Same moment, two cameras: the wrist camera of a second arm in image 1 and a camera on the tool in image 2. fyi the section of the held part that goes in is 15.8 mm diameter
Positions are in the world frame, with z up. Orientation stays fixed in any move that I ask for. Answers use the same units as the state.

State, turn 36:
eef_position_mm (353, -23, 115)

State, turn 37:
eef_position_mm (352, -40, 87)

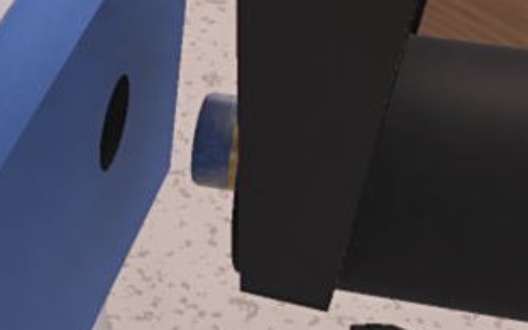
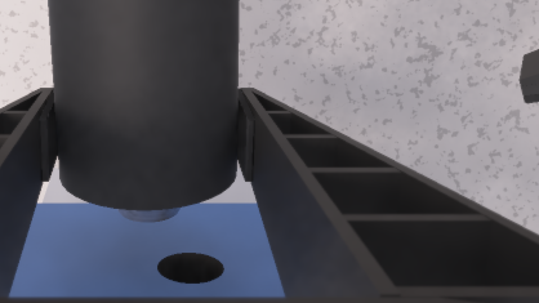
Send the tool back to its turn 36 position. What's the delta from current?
(1, 17, 28)
